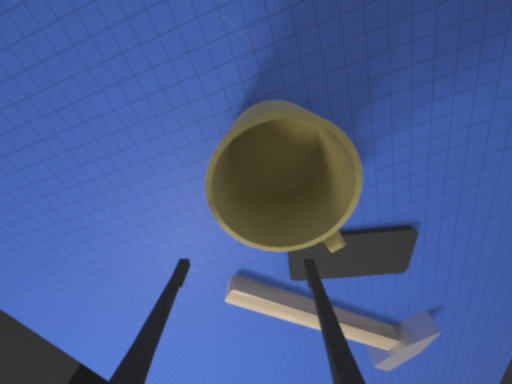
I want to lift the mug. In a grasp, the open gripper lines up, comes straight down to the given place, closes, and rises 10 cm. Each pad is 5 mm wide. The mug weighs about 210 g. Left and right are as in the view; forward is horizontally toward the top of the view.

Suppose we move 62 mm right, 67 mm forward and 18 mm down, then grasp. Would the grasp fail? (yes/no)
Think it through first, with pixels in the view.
Open fingertips: (276, 168) and (404, 167)
Their height above the table: 50 mm
Way in: clear.
The fingers overlap it by 26 mm from their tips.
Width at the pads: 3 mm
Once gripped, the pads press on it head-on.
Weight: about 210 g
Center of mass: (281, 170), 38 mm horizontally from the middle of where it's gripped
The pads can hold that.
Answer: no

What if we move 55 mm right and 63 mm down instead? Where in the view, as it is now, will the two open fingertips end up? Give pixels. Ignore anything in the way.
(263, 214) and (345, 214)

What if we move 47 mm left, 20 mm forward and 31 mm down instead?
(141, 215) and (241, 215)

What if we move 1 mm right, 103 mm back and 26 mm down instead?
(212, 311) and (289, 312)

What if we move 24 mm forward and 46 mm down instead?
(202, 201) and (296, 201)
